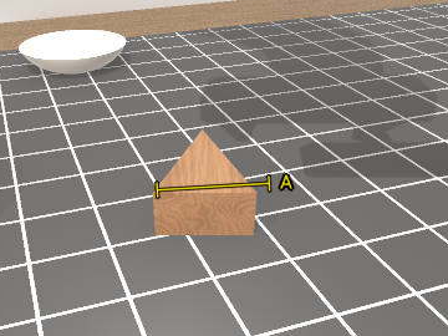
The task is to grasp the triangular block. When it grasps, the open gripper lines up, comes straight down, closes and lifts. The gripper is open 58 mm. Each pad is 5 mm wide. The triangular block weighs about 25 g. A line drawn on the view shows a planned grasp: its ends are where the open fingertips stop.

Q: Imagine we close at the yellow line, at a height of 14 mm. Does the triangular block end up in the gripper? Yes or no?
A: Yes
